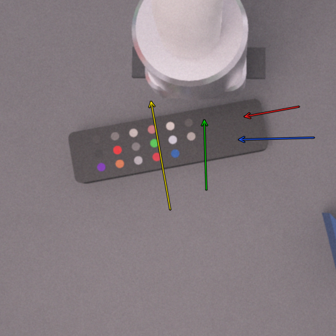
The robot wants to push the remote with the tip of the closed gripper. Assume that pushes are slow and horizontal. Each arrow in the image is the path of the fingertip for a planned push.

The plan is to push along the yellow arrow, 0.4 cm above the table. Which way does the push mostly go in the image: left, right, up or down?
up

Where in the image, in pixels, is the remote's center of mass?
(169, 141)

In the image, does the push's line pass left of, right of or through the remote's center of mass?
Left of it

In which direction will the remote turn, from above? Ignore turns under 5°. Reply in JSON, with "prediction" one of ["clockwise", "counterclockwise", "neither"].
{"prediction": "clockwise"}
